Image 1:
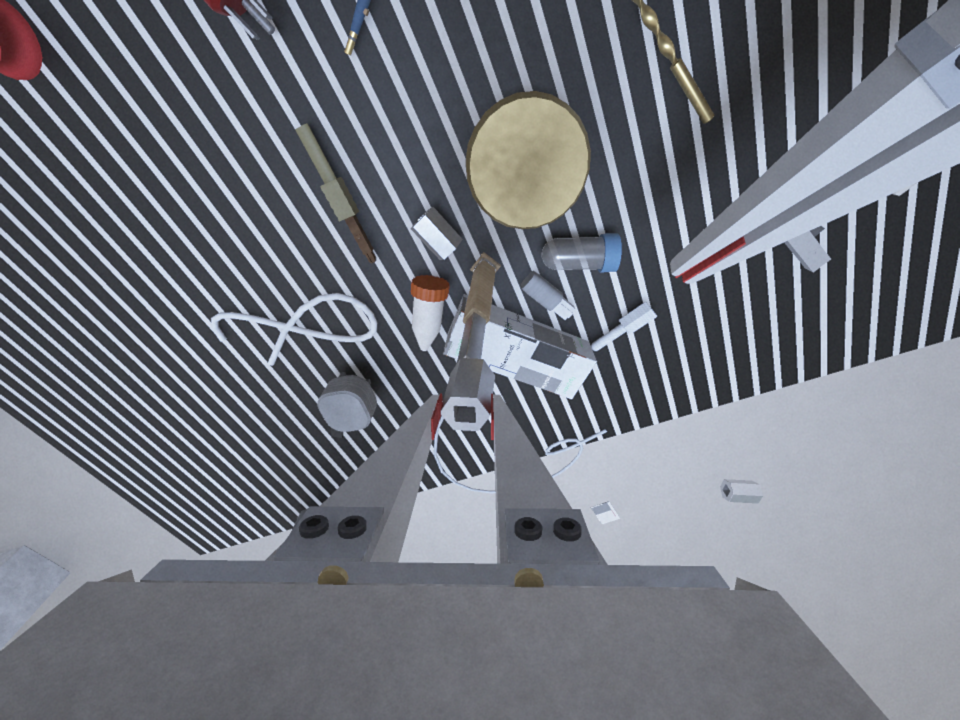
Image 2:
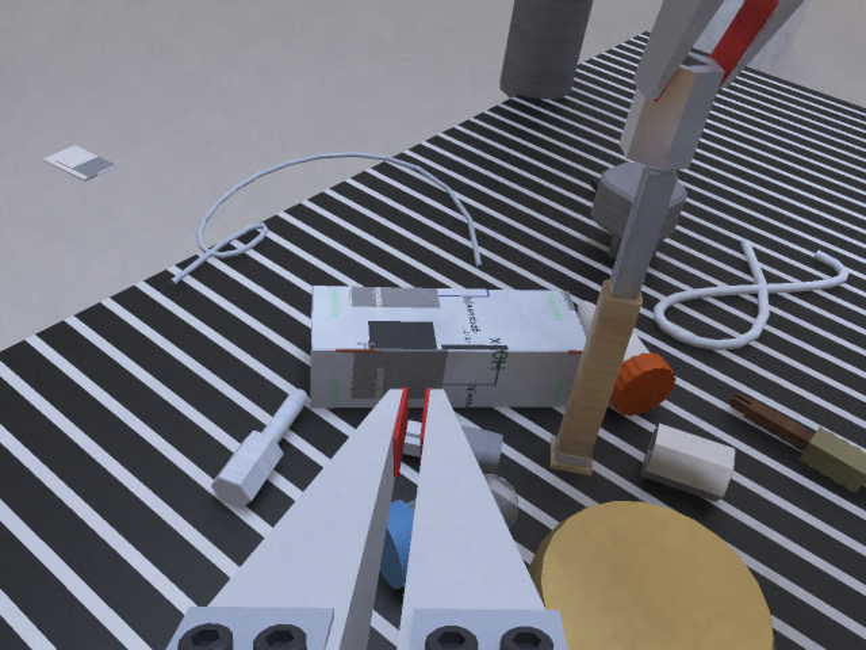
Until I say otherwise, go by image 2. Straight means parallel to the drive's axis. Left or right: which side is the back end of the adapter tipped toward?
Right

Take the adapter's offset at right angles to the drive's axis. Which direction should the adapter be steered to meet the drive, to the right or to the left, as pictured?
It should be steered to the right.
